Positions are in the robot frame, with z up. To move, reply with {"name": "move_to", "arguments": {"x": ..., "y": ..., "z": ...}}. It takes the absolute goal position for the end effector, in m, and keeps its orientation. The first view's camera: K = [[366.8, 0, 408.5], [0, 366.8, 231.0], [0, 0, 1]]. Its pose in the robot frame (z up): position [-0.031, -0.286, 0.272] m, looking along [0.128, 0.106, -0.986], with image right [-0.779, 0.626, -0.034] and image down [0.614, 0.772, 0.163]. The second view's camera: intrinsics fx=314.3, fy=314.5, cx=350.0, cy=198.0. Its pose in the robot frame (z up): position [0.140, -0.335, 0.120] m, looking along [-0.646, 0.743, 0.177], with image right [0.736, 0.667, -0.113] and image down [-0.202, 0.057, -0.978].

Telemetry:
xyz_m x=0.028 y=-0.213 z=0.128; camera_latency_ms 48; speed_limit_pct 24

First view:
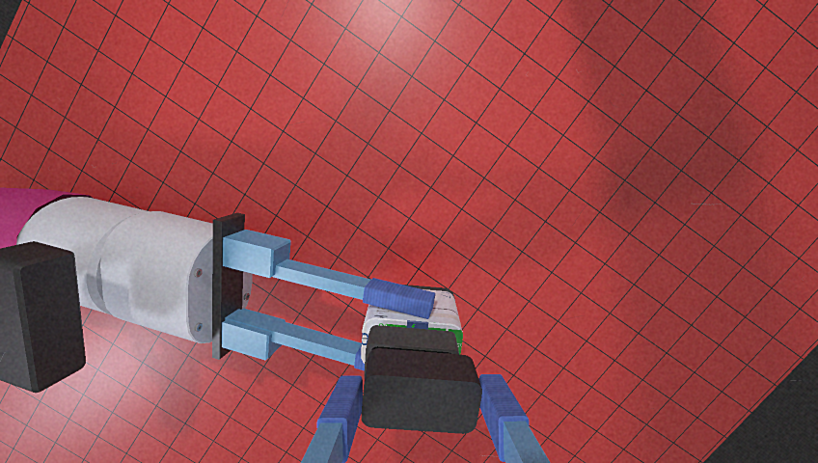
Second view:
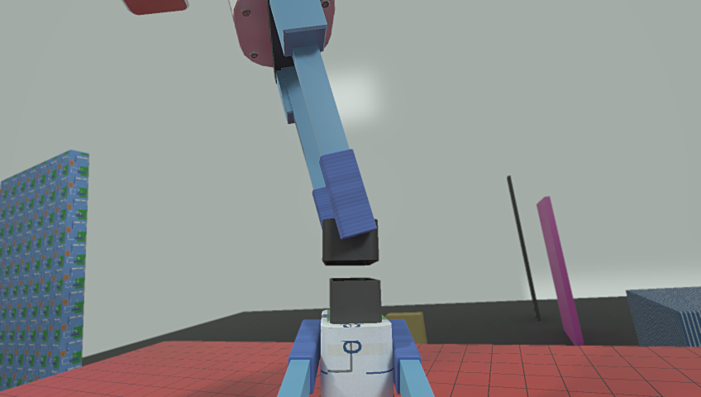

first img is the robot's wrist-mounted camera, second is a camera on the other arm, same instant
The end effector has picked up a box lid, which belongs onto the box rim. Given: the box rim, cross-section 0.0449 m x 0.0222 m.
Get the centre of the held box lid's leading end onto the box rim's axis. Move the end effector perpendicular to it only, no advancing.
{"name": "move_to", "arguments": {"x": 0.031, "y": -0.215, "z": 0.128}}

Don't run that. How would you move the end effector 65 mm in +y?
{"name": "move_to", "arguments": {"x": 0.028, "y": -0.148, "z": 0.128}}
